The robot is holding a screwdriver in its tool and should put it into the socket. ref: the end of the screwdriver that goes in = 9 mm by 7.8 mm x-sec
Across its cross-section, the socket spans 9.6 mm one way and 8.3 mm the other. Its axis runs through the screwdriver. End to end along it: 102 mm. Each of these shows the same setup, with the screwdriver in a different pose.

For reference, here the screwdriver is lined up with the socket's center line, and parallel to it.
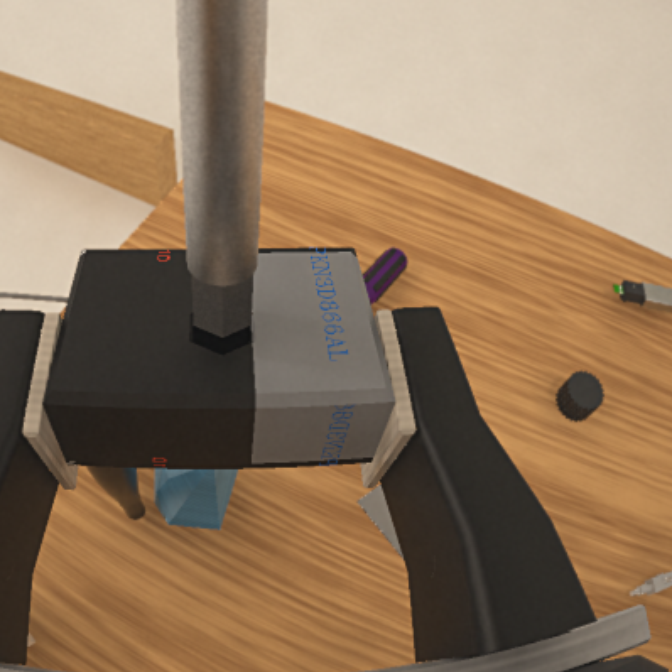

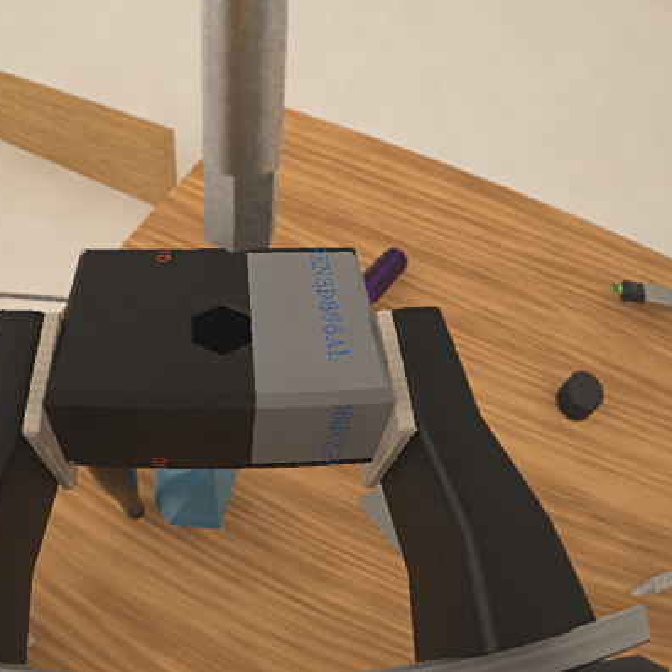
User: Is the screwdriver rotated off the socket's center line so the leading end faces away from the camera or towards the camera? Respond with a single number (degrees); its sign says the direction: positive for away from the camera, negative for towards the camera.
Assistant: -8
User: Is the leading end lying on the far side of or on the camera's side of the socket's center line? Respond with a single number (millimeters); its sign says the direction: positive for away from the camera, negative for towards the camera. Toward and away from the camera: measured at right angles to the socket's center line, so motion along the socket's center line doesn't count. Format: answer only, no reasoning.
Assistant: -1.1
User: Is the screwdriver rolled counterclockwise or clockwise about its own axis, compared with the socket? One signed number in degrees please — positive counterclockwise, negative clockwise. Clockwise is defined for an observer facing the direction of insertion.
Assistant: -13
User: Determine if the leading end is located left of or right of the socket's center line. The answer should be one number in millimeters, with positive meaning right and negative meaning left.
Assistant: 2.2
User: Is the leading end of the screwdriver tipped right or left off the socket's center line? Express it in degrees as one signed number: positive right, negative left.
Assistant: 0
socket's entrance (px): [222, 327]
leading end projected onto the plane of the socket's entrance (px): [238, 333]

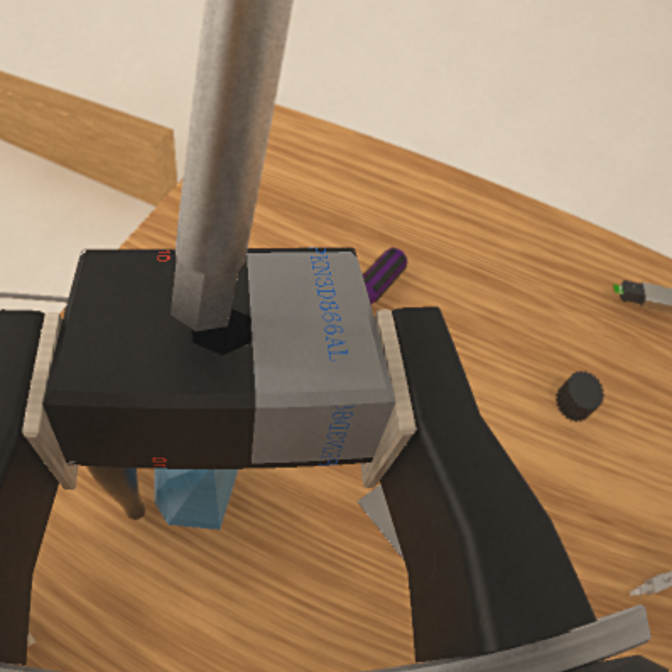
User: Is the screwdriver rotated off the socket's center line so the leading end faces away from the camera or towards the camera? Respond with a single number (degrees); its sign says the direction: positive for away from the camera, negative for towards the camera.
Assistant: -5
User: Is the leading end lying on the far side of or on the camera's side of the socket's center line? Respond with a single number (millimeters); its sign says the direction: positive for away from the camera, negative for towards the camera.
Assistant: -0.5
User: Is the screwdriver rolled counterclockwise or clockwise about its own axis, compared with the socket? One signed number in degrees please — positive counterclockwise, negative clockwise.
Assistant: -9
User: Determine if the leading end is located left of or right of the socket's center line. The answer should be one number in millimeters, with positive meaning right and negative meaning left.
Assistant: -2.9
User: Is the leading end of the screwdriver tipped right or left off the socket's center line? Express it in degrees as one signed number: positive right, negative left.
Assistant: -8
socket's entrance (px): [222, 327]
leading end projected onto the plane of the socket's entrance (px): [202, 330]

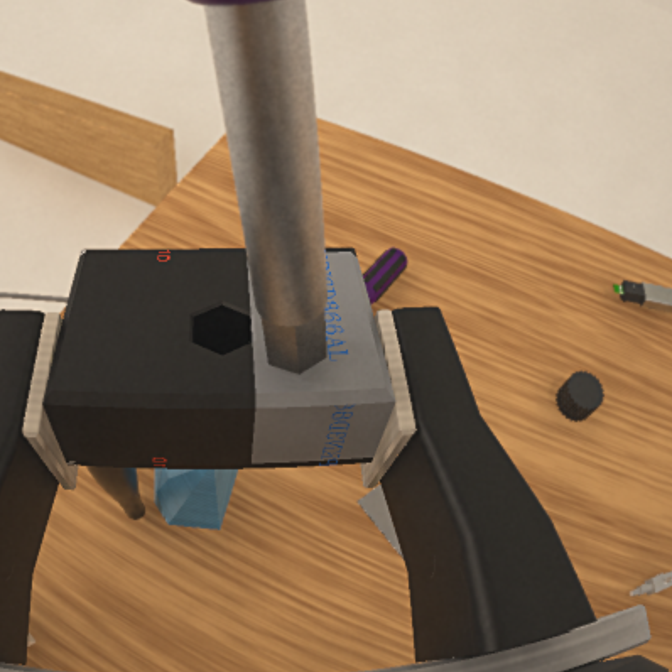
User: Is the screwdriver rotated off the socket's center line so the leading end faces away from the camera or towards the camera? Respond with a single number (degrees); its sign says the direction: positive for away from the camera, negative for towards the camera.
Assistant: 1
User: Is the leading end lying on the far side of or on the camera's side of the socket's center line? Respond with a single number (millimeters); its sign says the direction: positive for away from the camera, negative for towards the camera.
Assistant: -4.1
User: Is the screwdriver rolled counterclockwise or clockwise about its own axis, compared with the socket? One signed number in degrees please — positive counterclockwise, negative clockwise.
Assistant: 0
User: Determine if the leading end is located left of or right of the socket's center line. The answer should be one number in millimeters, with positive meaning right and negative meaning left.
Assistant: 10.4
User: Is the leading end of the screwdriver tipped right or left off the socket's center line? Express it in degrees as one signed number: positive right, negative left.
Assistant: 9
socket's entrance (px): [222, 327]
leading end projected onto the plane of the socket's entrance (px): [295, 354]

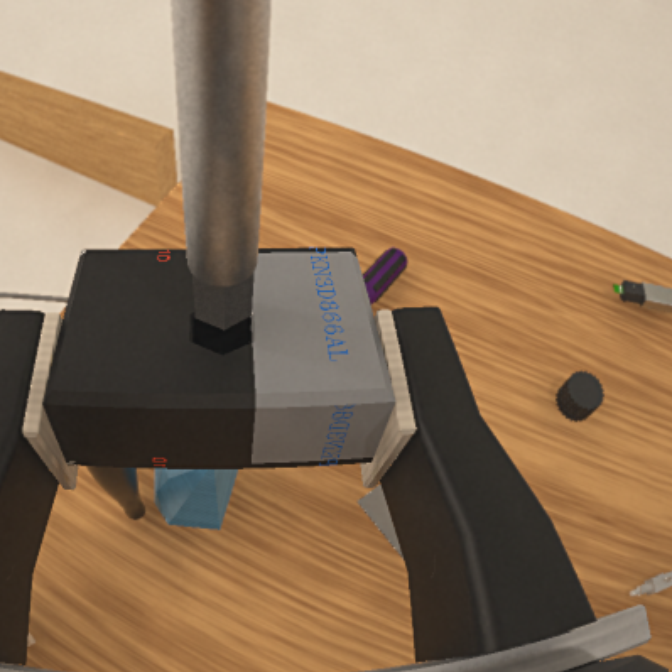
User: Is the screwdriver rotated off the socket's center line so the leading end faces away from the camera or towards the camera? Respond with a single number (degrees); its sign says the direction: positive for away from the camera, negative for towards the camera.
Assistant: 8
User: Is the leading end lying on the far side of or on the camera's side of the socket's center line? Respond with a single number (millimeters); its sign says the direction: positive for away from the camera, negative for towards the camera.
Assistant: 1.8
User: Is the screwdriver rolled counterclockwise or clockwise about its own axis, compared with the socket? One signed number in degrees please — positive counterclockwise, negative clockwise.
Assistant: 3
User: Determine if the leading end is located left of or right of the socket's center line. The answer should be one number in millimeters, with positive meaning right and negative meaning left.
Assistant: 0.0
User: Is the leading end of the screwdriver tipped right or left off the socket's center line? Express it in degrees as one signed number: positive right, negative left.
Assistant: 0
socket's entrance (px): [222, 327]
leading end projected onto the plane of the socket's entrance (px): [222, 318]
